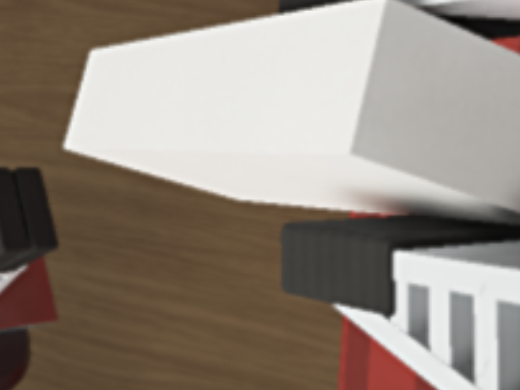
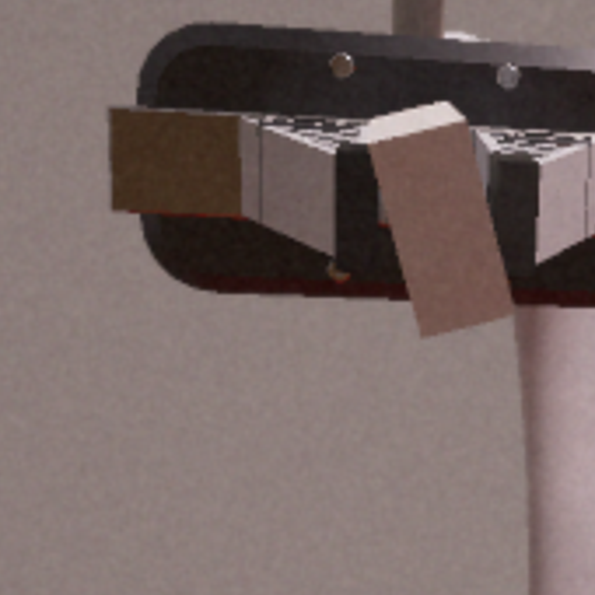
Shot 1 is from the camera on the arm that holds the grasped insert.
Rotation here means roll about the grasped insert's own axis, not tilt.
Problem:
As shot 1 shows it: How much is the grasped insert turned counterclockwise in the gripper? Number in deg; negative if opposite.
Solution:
-17
